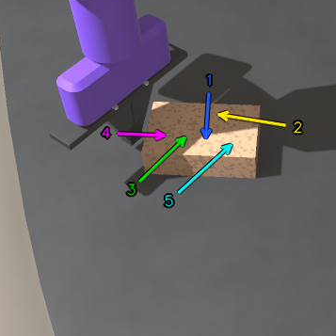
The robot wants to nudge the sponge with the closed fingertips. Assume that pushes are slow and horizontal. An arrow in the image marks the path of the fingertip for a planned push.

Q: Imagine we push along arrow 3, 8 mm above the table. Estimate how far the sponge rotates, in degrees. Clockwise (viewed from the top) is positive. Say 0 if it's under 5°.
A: 40
